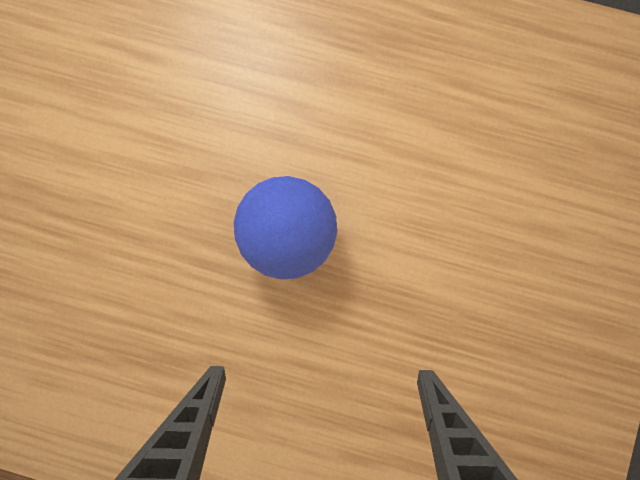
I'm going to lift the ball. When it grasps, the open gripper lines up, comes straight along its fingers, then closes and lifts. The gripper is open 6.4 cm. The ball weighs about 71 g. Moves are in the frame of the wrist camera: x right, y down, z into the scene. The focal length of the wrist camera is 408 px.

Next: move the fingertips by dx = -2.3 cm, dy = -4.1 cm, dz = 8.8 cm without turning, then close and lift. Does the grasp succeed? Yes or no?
No

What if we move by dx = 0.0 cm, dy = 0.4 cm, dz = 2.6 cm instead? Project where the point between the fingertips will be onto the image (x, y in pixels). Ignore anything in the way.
(320, 363)

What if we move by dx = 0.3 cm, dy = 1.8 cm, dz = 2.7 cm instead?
(328, 397)

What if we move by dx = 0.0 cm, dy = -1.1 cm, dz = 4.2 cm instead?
(320, 318)

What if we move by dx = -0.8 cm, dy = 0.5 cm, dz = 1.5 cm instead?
(298, 373)

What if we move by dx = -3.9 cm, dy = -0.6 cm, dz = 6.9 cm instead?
(242, 317)

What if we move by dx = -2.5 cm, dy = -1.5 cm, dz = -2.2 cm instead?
(232, 348)
